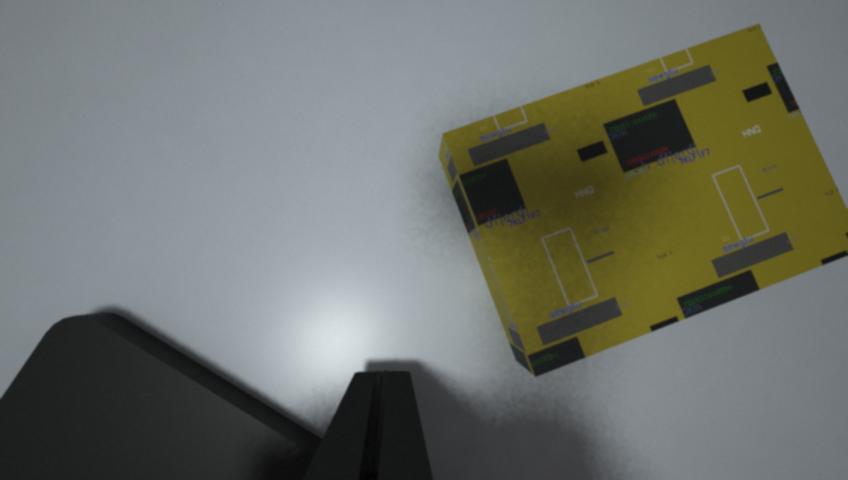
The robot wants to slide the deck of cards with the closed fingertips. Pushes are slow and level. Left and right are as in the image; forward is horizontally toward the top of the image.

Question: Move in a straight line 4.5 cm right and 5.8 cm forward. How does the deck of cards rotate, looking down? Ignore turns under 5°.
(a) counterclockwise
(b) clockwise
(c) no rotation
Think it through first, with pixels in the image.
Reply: The push goes from [383, 377] to [529, 184].
In the image, it goes mostly up.
The center of mass is at [632, 198]. Projected to the push's height, it's at [626, 200].
The push's line passes left of the center of mass.
Pushing up, left of the center of mass, turns it clockwise.
Answer: b

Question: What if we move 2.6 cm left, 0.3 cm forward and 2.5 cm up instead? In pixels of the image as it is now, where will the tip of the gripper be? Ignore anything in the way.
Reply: [258, 392]

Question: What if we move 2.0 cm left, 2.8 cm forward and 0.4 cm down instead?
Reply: [321, 280]

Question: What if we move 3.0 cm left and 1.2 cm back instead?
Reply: [278, 421]
